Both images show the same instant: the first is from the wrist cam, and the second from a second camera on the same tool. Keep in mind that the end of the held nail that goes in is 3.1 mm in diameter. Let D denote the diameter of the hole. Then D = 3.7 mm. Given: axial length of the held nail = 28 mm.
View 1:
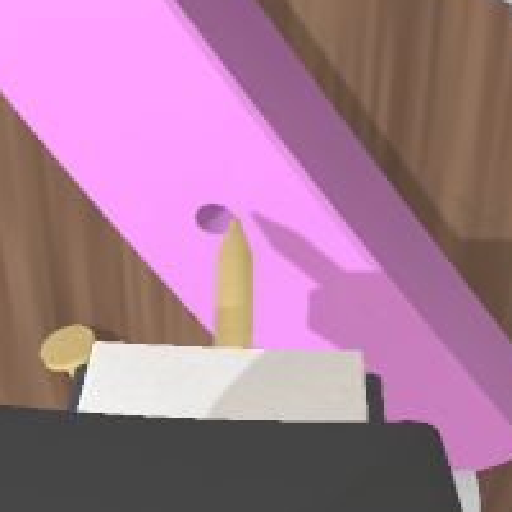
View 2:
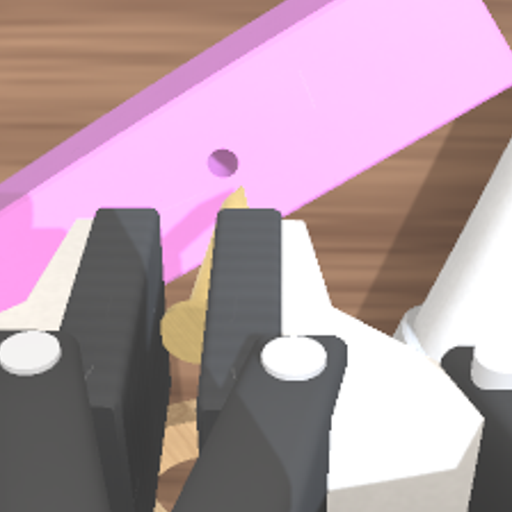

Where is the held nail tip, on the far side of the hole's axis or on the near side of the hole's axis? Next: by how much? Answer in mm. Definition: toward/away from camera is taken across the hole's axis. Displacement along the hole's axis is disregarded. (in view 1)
2.6 mm to the near side

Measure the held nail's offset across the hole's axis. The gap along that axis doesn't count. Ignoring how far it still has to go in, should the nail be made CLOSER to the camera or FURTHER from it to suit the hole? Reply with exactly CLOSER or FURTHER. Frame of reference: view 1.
FURTHER

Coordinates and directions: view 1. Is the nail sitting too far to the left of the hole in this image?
No

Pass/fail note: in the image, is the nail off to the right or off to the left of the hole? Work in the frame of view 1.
Off to the right

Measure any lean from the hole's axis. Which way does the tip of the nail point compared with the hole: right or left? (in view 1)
Left

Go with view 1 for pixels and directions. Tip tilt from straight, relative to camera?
6° toward the camera.

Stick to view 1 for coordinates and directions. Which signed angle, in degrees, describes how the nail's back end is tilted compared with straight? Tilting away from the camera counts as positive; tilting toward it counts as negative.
+6°

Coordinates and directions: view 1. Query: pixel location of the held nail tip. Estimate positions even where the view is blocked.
[235, 217]

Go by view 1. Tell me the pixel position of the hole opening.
[215, 219]

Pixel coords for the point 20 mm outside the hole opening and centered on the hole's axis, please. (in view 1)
[179, 377]

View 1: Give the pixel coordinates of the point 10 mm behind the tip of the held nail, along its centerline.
[233, 303]

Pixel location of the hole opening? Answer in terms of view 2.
[222, 163]

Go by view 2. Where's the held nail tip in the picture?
[241, 187]

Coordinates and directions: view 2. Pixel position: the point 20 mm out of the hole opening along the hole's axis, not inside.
[212, 241]

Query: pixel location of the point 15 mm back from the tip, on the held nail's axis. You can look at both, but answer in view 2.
[219, 259]

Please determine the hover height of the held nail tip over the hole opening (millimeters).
2.1

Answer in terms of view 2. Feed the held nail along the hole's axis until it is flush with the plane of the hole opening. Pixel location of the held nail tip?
[242, 180]

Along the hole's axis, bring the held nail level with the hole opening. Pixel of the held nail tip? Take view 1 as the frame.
[238, 202]
